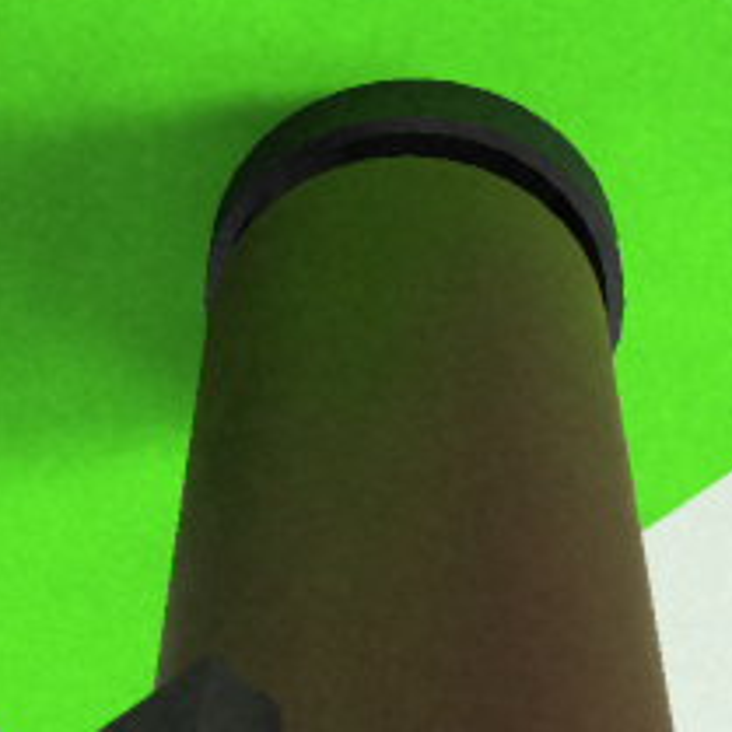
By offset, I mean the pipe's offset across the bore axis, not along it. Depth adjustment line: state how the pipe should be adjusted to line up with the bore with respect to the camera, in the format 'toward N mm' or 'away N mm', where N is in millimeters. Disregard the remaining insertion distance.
away 2.0 mm
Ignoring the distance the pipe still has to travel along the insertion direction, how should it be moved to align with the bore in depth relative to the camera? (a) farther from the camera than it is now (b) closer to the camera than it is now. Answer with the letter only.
a
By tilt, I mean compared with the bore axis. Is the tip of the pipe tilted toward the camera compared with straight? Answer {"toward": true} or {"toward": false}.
{"toward": false}
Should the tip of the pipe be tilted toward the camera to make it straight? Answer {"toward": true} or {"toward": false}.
{"toward": true}
